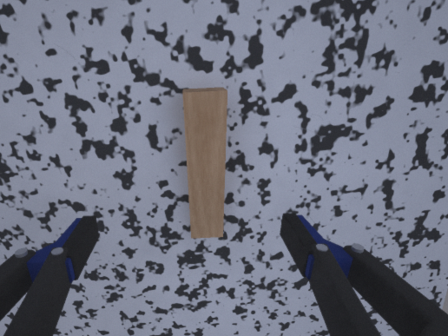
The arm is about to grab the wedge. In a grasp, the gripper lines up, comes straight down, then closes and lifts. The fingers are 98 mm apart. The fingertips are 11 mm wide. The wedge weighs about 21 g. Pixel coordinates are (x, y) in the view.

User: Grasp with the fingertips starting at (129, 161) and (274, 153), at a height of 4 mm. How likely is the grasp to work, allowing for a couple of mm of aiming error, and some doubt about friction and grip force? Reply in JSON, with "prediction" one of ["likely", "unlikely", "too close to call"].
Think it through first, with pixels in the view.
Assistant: Way in: clear.
The fingers overlap it by 12 mm from their tips.
Width at the pads: 24 mm
Once gripped, the pads press on it head-on.
Weight: about 21 g
Center of mass: (205, 154), 3 mm horizontally from the middle of where it's gripped
The pads can hold that.
Answer: {"prediction": "likely"}
